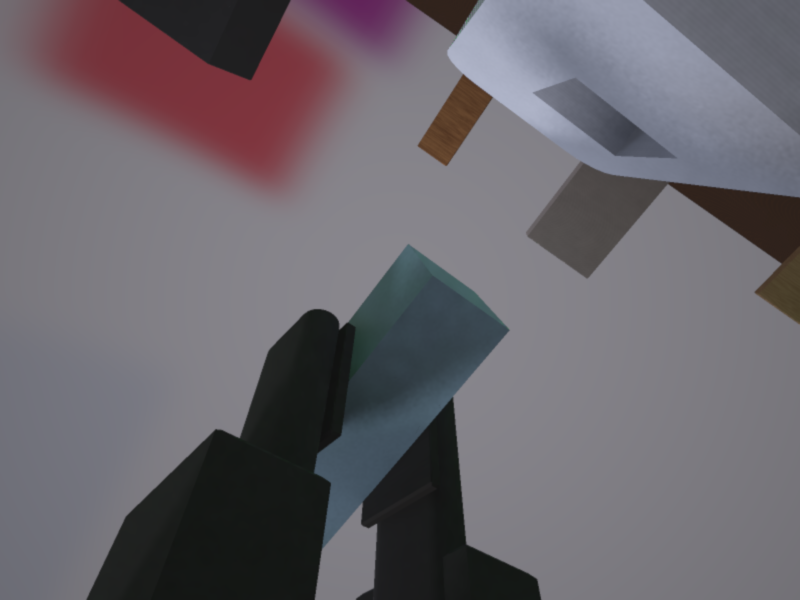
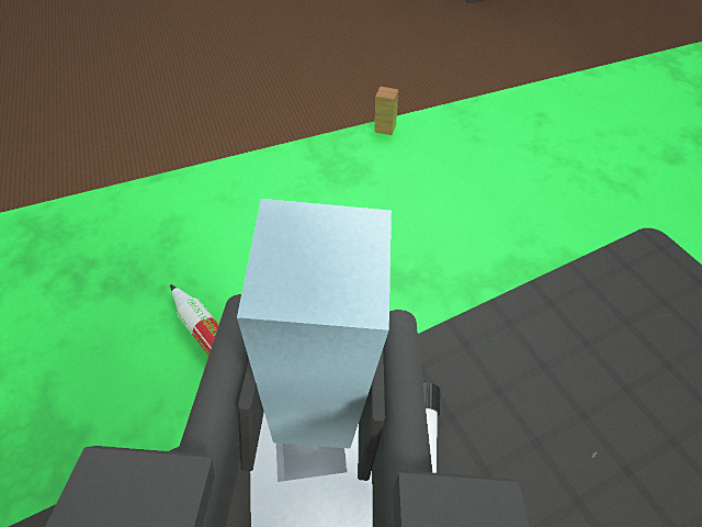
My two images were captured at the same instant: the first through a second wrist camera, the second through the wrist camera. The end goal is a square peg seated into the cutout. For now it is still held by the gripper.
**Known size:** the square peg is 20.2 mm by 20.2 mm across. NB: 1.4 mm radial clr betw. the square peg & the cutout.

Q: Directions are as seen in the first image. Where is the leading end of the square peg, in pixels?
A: [456, 284]

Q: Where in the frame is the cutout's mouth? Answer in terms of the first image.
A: [598, 122]

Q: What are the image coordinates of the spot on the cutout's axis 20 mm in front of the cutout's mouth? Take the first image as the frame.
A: [533, 212]

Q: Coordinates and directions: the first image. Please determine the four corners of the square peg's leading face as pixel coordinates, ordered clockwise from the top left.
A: [408, 243], [474, 291], [509, 330], [432, 275]

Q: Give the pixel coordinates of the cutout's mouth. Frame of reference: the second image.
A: [309, 441]

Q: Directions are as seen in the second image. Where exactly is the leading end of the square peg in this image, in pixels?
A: [315, 407]

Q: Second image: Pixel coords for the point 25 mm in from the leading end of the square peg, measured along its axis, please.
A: [316, 376]

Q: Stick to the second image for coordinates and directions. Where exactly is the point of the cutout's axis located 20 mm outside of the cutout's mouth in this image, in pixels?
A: [304, 425]

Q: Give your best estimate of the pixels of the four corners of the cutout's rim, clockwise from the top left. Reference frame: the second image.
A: [274, 411], [339, 403], [347, 472], [277, 482]

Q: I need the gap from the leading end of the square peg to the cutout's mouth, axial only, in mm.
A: 40

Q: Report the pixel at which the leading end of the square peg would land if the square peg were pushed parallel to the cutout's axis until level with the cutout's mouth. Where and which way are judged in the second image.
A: [323, 441]

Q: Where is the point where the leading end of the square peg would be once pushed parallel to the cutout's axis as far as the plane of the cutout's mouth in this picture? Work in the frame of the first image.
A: [581, 107]

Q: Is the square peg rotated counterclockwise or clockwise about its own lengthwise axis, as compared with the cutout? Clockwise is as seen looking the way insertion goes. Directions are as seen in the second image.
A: Clockwise

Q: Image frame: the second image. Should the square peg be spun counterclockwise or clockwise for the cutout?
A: Counterclockwise

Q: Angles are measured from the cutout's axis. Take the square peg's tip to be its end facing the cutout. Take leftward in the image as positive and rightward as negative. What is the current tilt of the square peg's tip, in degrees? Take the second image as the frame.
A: 4°

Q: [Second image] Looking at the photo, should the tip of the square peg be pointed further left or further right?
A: It should be pointed further right.

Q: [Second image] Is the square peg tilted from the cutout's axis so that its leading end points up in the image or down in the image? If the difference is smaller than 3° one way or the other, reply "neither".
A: neither

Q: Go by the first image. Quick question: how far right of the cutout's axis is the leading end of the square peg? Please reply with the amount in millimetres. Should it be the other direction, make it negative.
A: -4

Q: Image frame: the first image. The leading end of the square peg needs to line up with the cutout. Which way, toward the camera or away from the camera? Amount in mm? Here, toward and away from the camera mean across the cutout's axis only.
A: 2 mm away

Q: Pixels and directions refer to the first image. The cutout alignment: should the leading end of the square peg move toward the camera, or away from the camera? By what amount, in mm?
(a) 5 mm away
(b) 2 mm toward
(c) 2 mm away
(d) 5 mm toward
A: c
